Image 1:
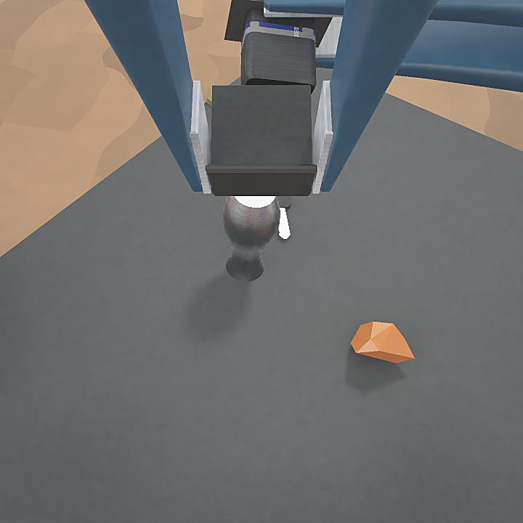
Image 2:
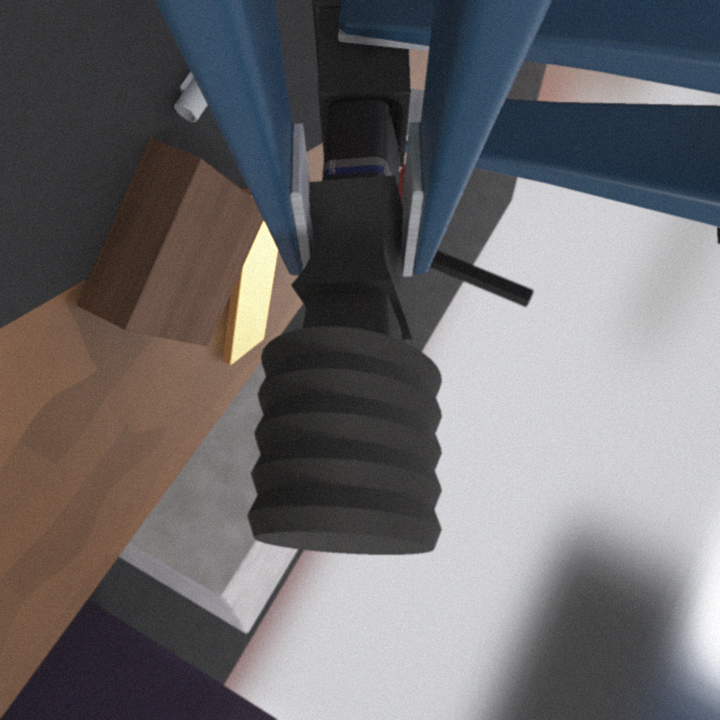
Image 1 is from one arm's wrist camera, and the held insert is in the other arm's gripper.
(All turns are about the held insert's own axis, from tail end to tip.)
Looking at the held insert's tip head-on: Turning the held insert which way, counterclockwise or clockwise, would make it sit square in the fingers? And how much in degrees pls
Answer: counterclockwise, 10.8°
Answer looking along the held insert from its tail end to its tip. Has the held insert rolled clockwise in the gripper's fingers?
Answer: no
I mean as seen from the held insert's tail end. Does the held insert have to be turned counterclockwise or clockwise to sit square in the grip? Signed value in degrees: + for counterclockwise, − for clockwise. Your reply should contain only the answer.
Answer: -10.8
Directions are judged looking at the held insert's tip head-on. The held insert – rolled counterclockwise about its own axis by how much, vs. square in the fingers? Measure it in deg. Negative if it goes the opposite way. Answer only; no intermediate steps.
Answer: -10.8
